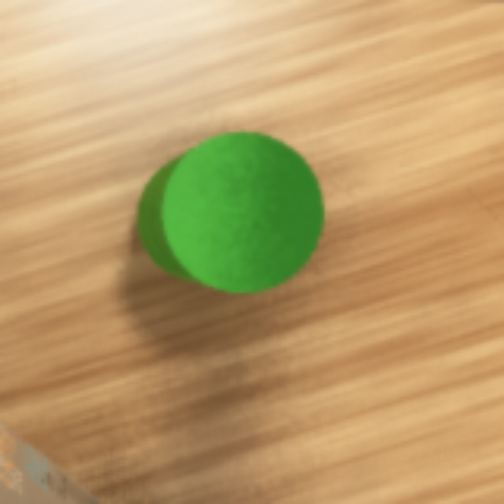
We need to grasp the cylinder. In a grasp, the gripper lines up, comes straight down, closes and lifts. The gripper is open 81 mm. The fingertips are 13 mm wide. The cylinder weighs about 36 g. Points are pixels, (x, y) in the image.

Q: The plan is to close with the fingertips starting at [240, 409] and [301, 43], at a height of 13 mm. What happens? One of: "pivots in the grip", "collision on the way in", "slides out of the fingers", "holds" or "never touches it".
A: holds
